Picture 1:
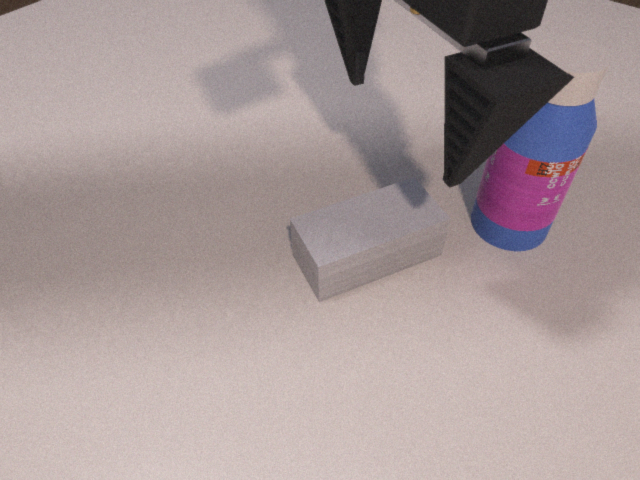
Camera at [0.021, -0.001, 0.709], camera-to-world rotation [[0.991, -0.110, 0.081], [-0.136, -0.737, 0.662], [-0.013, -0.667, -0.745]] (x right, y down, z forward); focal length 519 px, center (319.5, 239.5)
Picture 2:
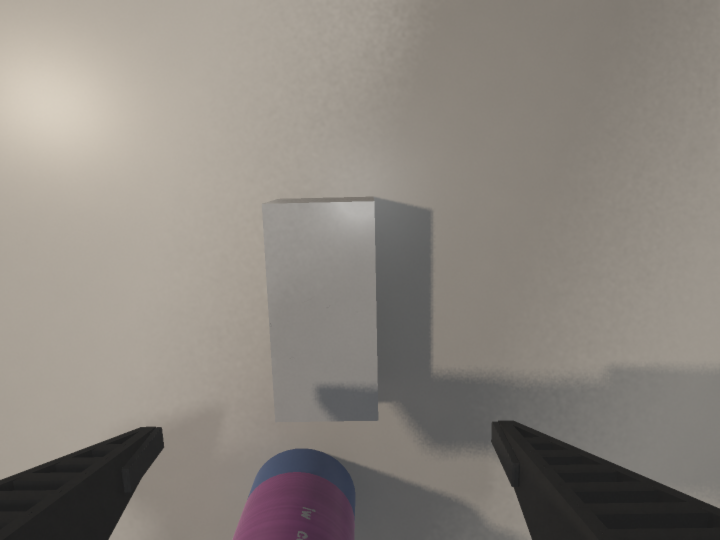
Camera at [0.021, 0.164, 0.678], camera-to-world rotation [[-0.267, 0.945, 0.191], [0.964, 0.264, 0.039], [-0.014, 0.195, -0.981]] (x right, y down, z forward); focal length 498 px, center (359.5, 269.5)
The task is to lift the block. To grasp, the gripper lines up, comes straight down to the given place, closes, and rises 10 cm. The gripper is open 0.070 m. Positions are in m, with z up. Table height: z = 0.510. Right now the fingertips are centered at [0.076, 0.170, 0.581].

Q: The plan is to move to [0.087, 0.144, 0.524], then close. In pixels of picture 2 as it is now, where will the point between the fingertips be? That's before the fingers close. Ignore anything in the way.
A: [253, 354]

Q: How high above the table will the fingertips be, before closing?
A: 0.014 m

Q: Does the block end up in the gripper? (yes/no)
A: no

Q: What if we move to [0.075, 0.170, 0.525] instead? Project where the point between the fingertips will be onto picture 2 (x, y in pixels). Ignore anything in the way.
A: [341, 340]

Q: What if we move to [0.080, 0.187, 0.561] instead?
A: [394, 426]

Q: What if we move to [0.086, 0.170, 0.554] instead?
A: [324, 416]

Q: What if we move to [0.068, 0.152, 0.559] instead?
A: [273, 342]

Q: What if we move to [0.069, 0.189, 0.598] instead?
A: [431, 473]

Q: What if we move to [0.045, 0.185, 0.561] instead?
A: [425, 295]

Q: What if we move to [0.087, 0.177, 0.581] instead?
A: [344, 488]
